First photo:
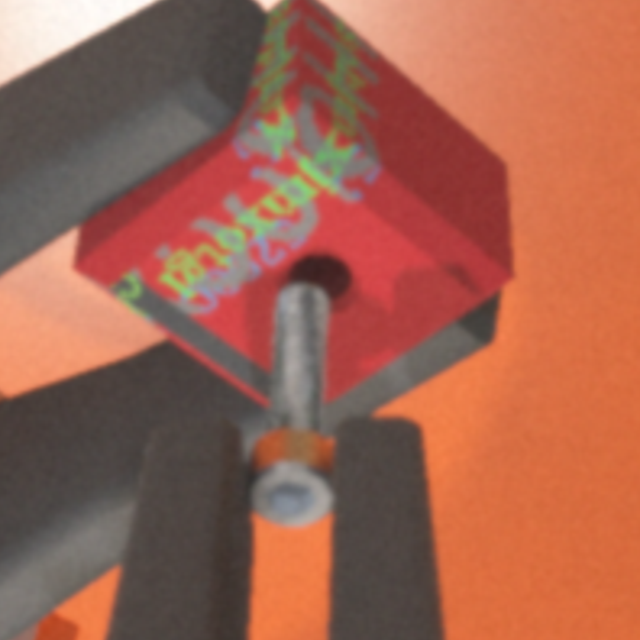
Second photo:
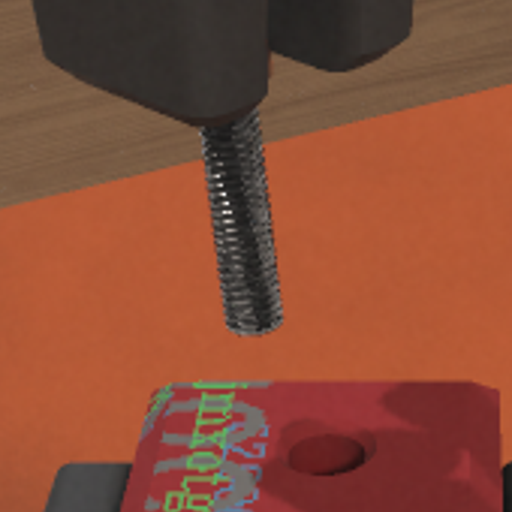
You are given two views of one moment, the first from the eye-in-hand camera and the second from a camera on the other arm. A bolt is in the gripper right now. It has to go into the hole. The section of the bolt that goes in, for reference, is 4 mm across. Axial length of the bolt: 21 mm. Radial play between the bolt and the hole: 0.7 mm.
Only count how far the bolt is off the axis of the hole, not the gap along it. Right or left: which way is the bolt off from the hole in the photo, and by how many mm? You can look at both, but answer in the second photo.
Left, 4.2 mm
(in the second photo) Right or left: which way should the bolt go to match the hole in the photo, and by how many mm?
Right, 4.2 mm
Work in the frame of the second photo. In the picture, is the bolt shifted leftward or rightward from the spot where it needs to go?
It's shifted leftward.
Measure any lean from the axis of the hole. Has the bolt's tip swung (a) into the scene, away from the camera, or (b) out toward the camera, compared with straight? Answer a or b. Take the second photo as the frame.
b
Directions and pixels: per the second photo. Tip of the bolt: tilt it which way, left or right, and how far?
3° to the left
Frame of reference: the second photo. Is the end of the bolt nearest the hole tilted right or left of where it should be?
right
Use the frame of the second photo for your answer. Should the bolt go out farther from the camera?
No
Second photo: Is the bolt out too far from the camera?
Yes
